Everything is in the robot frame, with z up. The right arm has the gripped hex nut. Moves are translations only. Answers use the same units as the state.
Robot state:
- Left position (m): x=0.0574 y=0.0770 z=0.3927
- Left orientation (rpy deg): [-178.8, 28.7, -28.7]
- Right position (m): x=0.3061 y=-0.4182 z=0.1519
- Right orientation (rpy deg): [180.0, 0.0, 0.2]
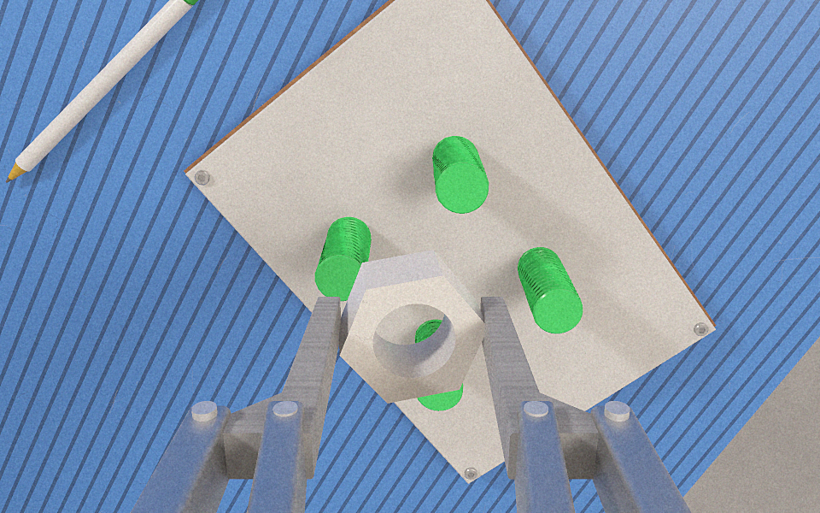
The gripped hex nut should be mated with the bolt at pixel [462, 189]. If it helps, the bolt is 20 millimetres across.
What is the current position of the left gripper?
x=0.0574 y=0.0770 z=0.3927
